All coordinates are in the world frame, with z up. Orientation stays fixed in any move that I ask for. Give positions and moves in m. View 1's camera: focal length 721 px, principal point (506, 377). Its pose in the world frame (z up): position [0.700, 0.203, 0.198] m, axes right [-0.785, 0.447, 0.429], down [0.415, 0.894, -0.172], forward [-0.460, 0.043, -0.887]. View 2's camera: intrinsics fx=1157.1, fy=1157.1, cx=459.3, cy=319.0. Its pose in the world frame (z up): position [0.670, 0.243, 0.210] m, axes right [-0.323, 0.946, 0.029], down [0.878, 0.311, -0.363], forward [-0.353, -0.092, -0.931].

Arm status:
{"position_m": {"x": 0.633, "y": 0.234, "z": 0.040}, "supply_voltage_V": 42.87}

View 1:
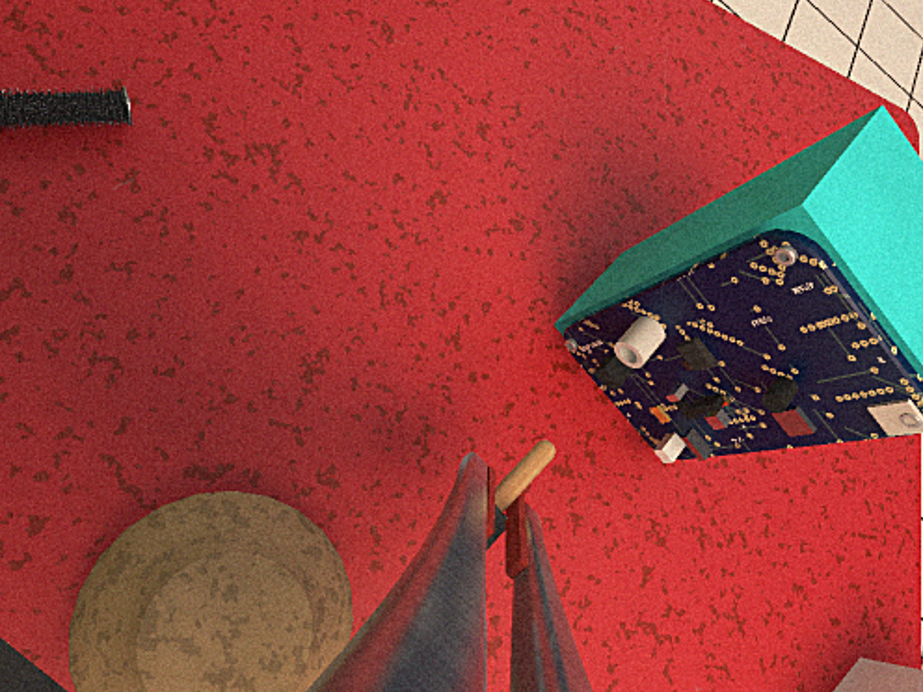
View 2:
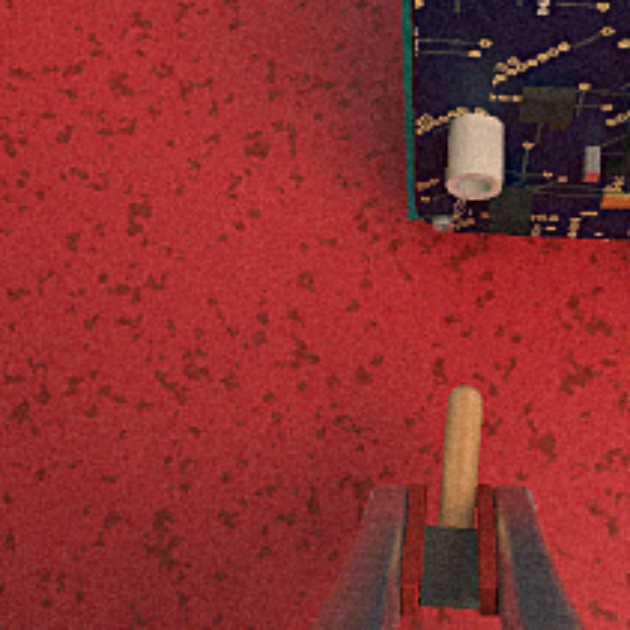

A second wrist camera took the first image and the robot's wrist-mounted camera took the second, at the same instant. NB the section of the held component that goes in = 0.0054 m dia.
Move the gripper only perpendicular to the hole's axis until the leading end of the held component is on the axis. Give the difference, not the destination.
{"x": 0.000, "y": 0.000, "z": 0.001}
